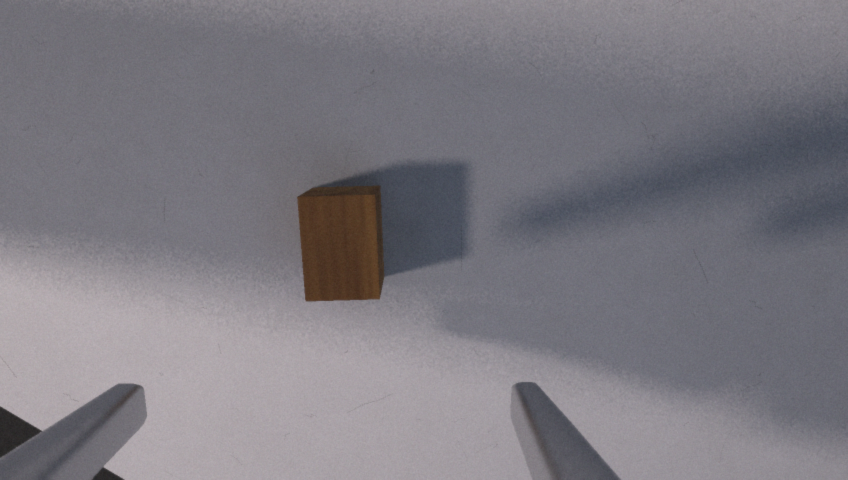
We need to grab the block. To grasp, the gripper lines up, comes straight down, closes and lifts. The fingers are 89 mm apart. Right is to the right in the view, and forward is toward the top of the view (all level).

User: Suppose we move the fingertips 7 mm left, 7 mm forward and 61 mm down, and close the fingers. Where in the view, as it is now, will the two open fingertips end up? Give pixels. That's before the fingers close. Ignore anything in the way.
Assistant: [212, 293] and [462, 293]

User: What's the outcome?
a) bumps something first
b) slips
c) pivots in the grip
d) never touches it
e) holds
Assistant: e

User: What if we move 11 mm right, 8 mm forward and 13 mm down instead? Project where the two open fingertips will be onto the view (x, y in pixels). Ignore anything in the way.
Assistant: [209, 350] and [545, 349]

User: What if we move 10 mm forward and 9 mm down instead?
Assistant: [159, 347] and [505, 346]

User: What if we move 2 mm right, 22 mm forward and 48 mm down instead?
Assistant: [220, 262] and [493, 262]

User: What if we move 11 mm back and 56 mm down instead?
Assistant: [230, 348] and [480, 348]
